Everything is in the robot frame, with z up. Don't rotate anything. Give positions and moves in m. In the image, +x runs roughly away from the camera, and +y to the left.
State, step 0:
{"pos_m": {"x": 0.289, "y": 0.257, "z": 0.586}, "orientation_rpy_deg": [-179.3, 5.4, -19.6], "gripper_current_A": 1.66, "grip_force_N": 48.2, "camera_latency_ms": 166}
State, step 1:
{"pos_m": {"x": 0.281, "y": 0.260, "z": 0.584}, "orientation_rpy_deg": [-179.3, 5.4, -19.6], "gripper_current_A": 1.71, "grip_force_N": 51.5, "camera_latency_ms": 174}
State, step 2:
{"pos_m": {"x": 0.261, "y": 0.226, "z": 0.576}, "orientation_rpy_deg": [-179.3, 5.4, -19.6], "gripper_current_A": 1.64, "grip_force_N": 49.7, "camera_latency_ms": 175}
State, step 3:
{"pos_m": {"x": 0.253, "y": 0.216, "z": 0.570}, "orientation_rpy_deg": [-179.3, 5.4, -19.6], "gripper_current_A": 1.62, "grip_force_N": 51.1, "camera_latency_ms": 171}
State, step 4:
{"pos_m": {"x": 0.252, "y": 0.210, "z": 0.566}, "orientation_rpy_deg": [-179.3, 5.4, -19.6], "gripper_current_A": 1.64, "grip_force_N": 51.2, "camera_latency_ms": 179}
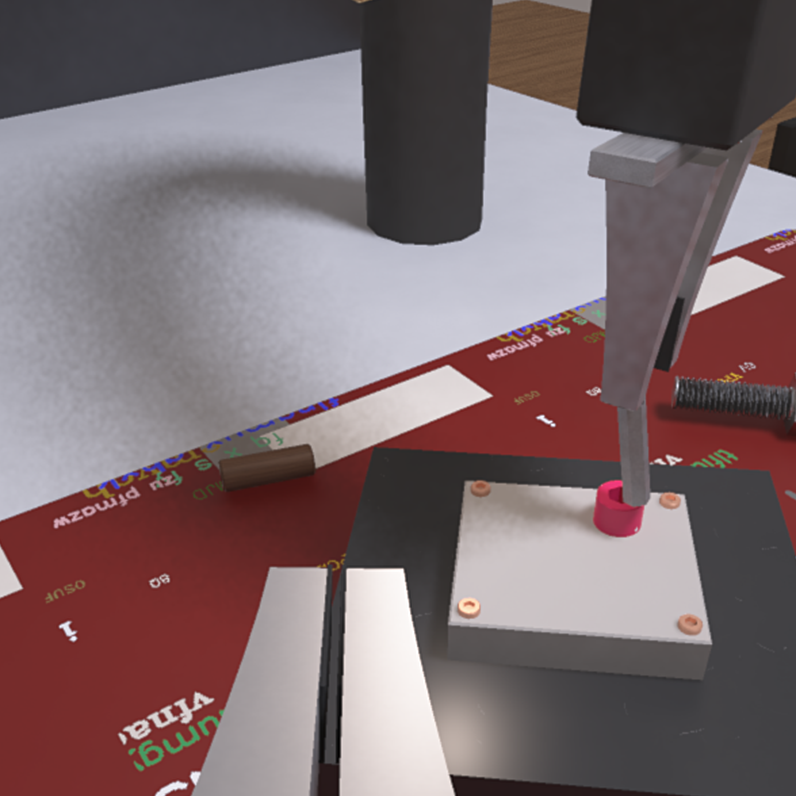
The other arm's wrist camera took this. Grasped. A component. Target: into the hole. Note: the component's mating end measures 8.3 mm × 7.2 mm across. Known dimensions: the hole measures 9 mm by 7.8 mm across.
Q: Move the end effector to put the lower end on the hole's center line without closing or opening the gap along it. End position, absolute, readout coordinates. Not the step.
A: {"x": 0.258, "y": 0.214, "z": 0.566}
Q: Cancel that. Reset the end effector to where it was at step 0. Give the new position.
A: {"x": 0.289, "y": 0.257, "z": 0.586}
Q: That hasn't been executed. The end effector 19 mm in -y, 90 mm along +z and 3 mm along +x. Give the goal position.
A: {"x": 0.255, "y": 0.191, "z": 0.656}
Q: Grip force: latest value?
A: 51.2 N
